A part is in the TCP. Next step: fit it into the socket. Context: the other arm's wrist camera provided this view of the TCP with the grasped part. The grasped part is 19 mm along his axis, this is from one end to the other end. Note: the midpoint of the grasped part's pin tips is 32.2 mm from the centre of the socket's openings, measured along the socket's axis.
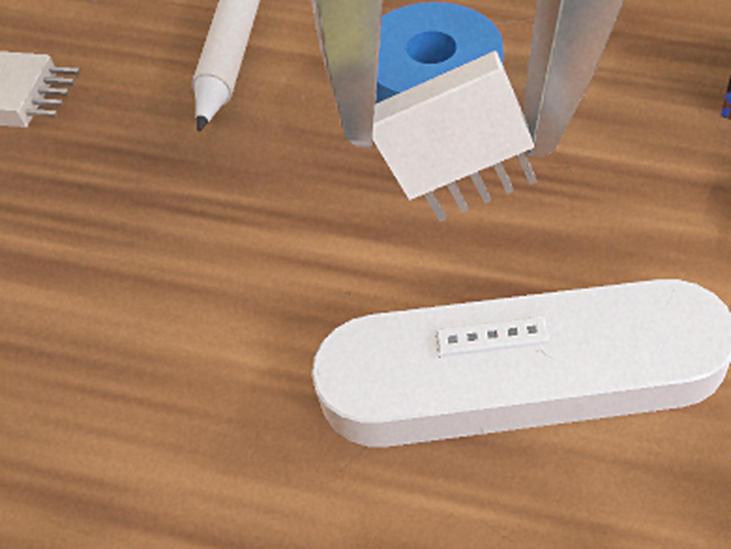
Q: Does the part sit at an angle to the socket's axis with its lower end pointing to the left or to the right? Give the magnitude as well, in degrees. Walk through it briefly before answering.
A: Lower end at (487, 199)
10 mm back along its center line: (460, 146)
If it were straight, that would be at (485, 145)
The difference has a component of 25.7 px to the left
At about 7.5 px/mm, that's 25.7 / 7.5 = 3.4 mm
Its tail end leans asin(3.4 / 10) = 20° that way, so its lower end points to the right
Answer: Right, 20 degrees
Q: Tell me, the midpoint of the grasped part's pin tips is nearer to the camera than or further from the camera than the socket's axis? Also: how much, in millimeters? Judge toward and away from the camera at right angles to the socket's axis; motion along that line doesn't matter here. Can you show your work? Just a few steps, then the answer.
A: Lower end at (487, 199), socket at (492, 333)
Gap along the axis ≈ 32.2 mm
Pushed straight in, it lands at (492, 332)
Its miss has a component of 0.7 px further from the camera
Scale that way ≈ 4.68 px/mm
Offset = 0.7 / 4.68 = 0.1 mm
Answer: Further, 0.1 mm
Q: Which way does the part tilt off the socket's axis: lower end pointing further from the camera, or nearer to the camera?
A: Nearer
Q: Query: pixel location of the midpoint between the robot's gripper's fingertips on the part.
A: (448, 145)
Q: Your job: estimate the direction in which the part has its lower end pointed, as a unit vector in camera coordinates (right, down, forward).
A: [0.34, 0.53, 0.78]
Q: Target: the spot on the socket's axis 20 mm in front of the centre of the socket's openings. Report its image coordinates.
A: (489, 257)
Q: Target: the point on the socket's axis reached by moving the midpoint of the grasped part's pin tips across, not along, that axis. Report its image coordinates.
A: (487, 200)
